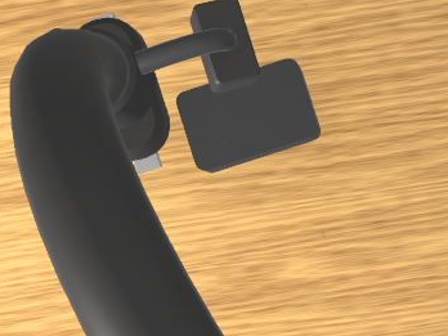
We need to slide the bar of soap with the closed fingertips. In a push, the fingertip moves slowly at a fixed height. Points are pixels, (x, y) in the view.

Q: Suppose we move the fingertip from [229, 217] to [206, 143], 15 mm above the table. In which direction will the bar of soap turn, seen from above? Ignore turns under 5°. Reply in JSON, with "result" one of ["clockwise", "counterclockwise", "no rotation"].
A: {"result": "clockwise"}
